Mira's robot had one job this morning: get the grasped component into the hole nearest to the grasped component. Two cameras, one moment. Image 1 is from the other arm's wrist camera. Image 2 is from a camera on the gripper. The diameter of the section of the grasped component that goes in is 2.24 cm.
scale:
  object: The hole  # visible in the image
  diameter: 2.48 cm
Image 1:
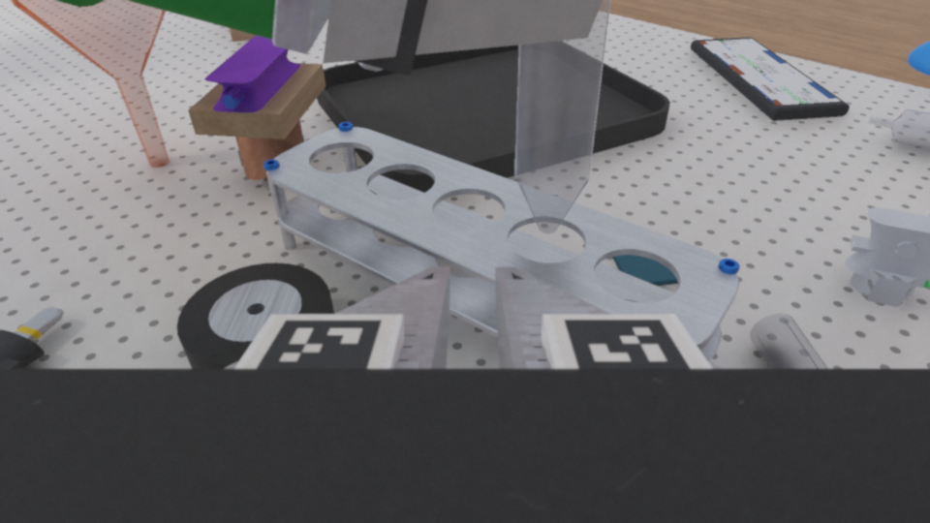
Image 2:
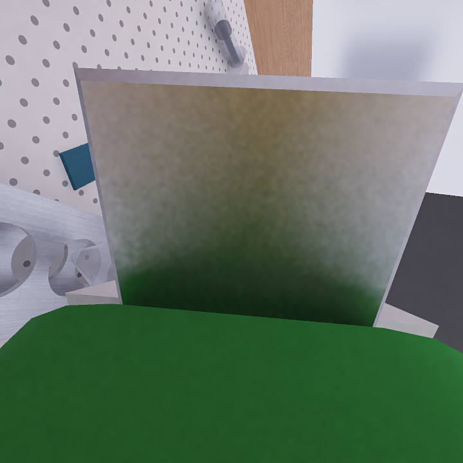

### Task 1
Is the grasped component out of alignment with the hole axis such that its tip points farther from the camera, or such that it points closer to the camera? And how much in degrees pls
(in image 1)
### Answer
1 degree farther
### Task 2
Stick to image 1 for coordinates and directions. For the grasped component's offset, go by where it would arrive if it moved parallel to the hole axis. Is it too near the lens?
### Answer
No
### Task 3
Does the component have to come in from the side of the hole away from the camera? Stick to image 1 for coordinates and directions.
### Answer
Yes
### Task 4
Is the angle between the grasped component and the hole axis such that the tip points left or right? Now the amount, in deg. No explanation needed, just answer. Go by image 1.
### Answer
0 degrees
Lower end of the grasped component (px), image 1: (547, 228)
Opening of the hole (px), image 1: (546, 238)
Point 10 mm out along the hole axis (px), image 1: (548, 212)
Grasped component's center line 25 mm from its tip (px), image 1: (552, 160)
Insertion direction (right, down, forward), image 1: [0.01, 0.79, 0.62]
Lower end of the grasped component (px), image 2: (76, 256)
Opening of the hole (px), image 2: (77, 267)
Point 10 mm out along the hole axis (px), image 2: (95, 273)
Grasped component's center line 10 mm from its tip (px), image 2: (95, 262)
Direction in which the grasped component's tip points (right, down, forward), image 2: [-0.93, -0.19, 0.31]
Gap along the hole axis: 0.2 mm
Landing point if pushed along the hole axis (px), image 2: (76, 256)
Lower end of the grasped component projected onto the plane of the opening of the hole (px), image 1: (547, 229)
